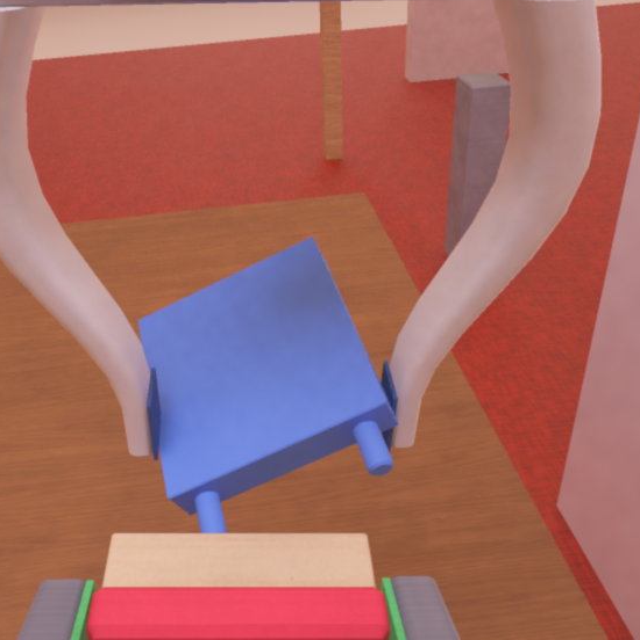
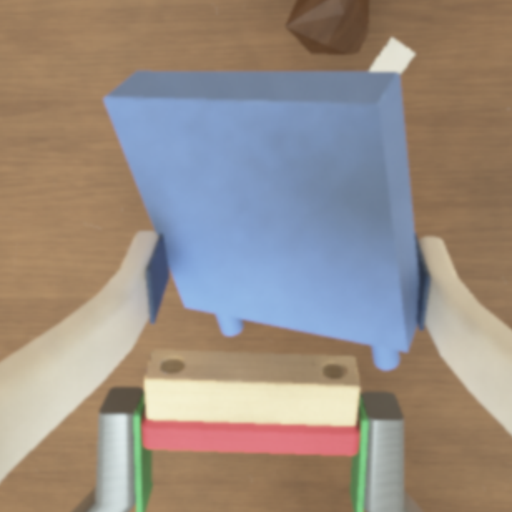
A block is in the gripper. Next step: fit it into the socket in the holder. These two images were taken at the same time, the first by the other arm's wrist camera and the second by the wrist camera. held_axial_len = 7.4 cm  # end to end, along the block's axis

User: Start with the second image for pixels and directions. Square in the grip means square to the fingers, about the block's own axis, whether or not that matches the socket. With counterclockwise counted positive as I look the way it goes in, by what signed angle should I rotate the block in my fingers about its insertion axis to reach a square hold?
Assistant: 23°

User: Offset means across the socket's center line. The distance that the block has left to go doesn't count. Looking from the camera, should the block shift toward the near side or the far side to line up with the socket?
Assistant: Far side

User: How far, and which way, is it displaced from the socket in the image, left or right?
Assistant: 13.5 mm right

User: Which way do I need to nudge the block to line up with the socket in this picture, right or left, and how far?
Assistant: Left, 13.5 mm

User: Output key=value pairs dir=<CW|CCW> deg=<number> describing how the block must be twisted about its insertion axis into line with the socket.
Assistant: dir=CCW deg=25

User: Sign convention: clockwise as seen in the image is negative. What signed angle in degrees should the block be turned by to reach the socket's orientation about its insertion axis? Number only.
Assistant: 25

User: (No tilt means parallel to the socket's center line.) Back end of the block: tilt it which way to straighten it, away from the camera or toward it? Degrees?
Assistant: Away from the camera, 12°

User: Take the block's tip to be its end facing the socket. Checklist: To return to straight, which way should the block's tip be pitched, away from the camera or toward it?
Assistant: The tip should be pitched 12° toward the camera.

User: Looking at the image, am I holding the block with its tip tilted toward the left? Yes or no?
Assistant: No

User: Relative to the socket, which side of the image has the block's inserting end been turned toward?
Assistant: Right
